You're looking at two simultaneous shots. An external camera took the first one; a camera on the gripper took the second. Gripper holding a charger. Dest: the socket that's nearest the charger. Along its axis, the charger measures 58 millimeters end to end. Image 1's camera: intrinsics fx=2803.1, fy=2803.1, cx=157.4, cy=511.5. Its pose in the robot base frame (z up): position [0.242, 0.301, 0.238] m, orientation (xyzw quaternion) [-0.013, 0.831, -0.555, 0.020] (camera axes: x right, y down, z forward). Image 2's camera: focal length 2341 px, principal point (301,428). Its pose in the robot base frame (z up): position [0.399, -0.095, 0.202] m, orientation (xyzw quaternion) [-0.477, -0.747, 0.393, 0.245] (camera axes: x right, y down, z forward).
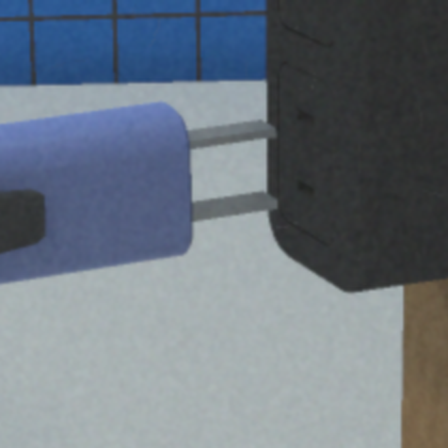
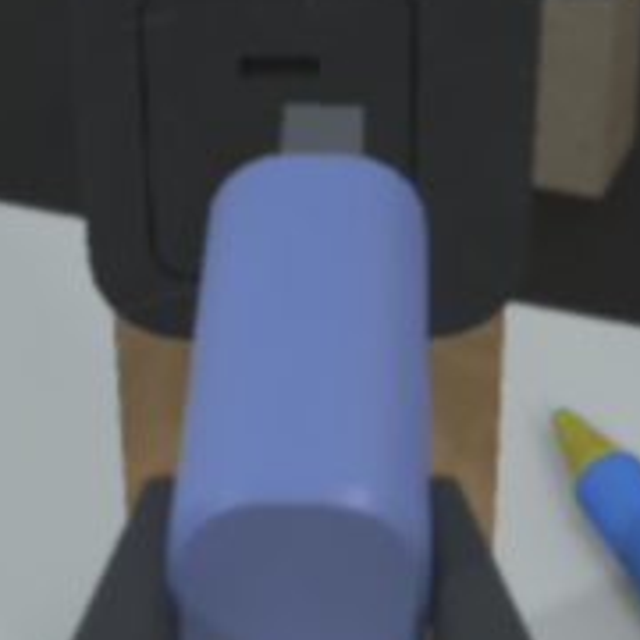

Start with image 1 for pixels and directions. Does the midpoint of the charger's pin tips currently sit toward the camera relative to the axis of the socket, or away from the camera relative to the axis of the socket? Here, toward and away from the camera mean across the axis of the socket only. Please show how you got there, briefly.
Image 1: tip at (271,163), socket at (305,154)
Image 2: tip at (323,180), socket at (279,135)
Let g be the gap along the axis, d the offset away from image 1's camera, and s the offset downward in image 1
s ≈ 0.9 mm
In image 1 it looks 6.0 mm out along the axis: 0.91 g + 0.41 d = 6.0
In image 2 it looks 3.7 mm across the axis (right is positive): -0.95 d + 0.32 s = 3.7
Solving: g = 8.2 mm, d = -3.6 mm
So: toward
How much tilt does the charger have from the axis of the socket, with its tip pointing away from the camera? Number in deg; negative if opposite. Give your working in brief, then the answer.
Tip at (271,163)
30 mm back along its center line: (107,188)
If it were straight, that would be at (109,185)
The difference has a component of 2.6 px away from the camera
At about 2.08 px/mm, that's 2.6 / 2.08 = 1.2 mm
Its rear end leans asin(1.2 / 30) = 2° that way, so its tip points toward the camera
So: -2
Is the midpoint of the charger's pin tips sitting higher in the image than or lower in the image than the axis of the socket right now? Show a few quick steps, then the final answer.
Tip at (271,163), socket at (305,154)
Gap along the axis ≈ 8.3 mm
Pushed straight in, it lands at (315,158)
Its miss has a component of 5.3 px down in the image
Scale that way ≈ 5.82 px/mm
Offset = 5.3 / 5.82 = 0.9 mm
So: lower
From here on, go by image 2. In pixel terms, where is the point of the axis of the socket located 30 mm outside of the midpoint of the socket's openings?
(276,323)
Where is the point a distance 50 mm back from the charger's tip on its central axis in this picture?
(302,570)
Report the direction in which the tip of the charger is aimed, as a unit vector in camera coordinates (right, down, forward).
[0.04, -0.59, 0.80]
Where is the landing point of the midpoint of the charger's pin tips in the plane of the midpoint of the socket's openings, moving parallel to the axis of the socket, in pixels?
(323,133)
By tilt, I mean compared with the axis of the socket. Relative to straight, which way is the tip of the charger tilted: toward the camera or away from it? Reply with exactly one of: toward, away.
toward
